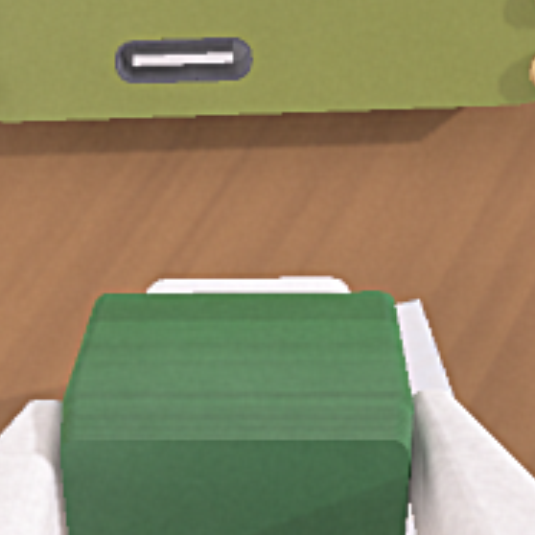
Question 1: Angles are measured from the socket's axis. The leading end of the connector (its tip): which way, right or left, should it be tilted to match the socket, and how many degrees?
Left, 3°
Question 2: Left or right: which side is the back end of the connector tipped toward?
Left
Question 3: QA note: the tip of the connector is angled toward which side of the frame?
Right
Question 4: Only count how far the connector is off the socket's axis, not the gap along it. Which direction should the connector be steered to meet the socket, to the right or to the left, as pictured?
It should be steered to the left.
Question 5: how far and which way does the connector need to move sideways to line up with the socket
7.4 mm left
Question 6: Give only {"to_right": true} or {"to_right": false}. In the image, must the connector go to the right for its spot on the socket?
{"to_right": false}
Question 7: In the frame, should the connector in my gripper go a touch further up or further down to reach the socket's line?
up
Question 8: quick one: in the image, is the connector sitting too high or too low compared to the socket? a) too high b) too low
b
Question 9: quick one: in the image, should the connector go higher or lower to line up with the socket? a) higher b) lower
a
